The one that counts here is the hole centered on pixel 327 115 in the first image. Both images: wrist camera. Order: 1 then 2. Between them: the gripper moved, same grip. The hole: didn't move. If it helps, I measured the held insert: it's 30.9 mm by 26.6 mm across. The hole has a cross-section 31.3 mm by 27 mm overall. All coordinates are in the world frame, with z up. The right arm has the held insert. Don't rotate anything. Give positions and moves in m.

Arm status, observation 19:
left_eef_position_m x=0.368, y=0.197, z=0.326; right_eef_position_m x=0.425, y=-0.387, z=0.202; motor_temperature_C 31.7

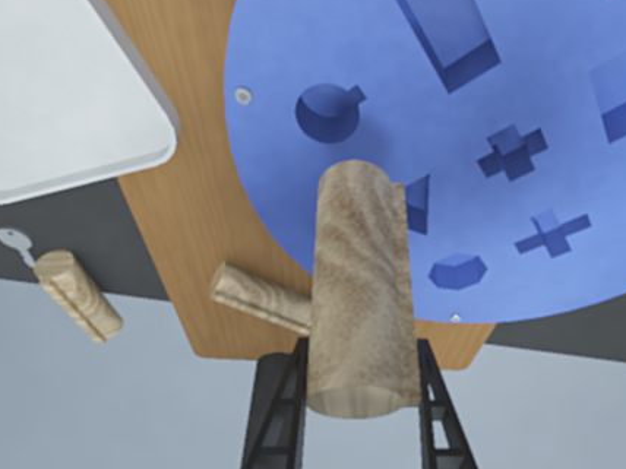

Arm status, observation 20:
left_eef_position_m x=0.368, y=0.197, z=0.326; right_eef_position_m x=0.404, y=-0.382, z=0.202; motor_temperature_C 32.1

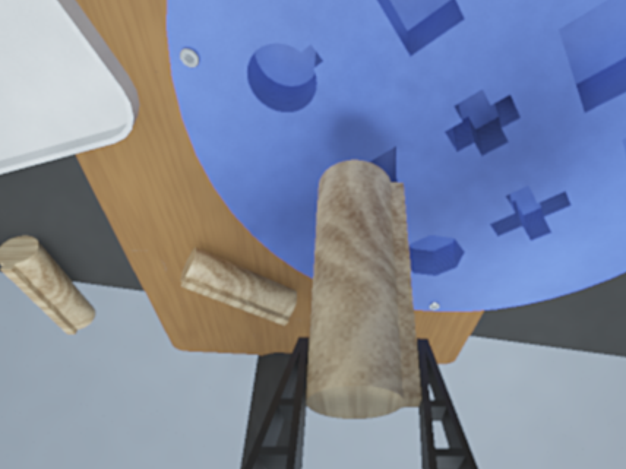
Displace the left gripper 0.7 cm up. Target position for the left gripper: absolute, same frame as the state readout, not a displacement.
x=0.368, y=0.197, z=0.333
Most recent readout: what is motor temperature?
32.1 C
